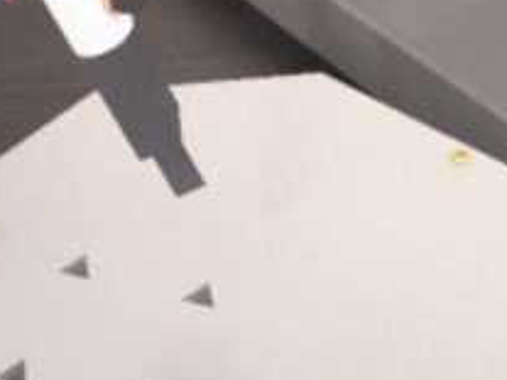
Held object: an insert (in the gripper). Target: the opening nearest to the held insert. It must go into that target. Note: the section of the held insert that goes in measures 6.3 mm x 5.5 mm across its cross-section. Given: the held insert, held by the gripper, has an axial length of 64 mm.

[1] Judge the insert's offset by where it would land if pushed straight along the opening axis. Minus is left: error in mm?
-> 0.9 mm
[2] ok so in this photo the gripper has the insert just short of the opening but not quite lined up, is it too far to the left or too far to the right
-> too far to the right
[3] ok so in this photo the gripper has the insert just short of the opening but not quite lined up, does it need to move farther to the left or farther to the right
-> farther to the left
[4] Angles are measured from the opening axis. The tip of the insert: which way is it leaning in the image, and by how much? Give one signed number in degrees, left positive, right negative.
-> -19°
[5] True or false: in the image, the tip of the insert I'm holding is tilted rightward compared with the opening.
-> True
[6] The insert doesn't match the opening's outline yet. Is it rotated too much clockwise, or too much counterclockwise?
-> It's rotated too much counterclockwise.
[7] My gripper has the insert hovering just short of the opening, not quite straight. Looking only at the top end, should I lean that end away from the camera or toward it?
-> Toward the camera.
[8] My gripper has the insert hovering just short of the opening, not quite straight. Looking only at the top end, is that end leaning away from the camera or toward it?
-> Away from the camera.
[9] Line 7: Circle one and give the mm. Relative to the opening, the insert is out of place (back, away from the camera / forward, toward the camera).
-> Back, away from the camera, 4.0 mm
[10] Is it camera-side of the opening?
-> No.
